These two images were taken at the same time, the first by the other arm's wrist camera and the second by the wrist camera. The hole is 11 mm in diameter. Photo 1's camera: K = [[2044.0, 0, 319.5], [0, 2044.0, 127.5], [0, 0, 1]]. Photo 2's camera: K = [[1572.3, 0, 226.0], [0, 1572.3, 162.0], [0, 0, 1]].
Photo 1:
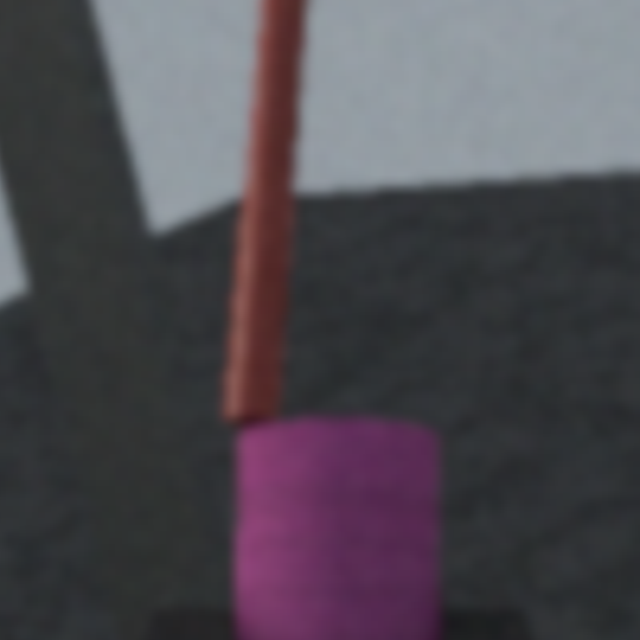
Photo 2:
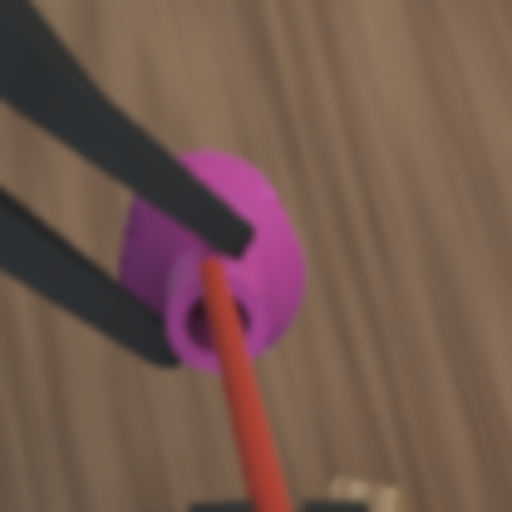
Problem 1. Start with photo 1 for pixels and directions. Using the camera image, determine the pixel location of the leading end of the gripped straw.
(251, 421)

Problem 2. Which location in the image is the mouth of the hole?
(338, 437)

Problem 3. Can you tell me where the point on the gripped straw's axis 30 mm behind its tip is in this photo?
(277, 93)

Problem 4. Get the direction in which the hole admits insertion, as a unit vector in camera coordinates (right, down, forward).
[0.00, 0.95, -0.32]

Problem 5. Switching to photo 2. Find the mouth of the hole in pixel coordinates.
(218, 323)

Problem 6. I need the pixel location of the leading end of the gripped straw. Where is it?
(211, 270)

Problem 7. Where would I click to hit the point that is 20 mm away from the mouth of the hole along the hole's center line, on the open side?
(222, 352)

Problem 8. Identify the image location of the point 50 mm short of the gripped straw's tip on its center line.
(236, 374)

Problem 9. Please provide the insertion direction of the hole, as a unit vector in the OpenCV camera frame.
[-0.04, -0.12, 0.99]

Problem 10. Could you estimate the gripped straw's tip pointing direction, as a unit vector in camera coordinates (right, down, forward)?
[-0.08, -0.21, 0.97]

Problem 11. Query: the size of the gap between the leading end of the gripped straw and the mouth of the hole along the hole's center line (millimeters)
0.4 mm

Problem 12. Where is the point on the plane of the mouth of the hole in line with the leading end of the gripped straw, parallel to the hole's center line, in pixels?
(211, 270)

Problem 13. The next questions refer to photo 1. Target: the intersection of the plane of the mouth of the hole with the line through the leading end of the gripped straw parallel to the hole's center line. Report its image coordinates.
(251, 425)

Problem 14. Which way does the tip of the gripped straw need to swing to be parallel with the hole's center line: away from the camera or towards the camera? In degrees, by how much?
Away, 5°

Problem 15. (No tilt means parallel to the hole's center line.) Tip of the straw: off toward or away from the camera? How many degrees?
Toward, 5°

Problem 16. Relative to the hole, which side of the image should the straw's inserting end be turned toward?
Right

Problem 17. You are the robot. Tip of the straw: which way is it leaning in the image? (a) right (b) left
b

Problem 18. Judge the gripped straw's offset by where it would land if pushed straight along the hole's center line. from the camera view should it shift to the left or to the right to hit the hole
to the right

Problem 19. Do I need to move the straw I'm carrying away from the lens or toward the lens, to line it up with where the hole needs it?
I need to move it away from the lens.

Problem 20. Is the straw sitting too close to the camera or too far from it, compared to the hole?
Too close

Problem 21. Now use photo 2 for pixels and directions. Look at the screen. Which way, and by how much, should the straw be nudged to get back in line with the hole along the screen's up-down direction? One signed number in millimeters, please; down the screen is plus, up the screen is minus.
+9.0 mm

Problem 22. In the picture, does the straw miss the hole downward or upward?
It misses upward in the picture.

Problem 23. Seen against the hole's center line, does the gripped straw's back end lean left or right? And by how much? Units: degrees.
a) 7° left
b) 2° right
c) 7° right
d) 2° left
b
